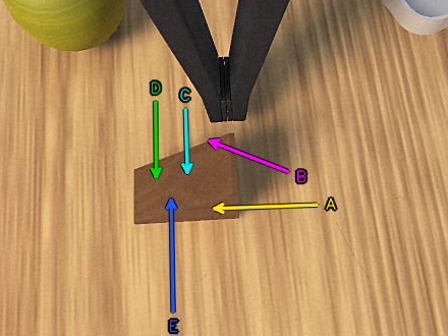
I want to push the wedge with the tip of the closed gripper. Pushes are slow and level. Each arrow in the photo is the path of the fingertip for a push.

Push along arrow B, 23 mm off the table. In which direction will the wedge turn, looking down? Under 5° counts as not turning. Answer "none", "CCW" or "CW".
CCW
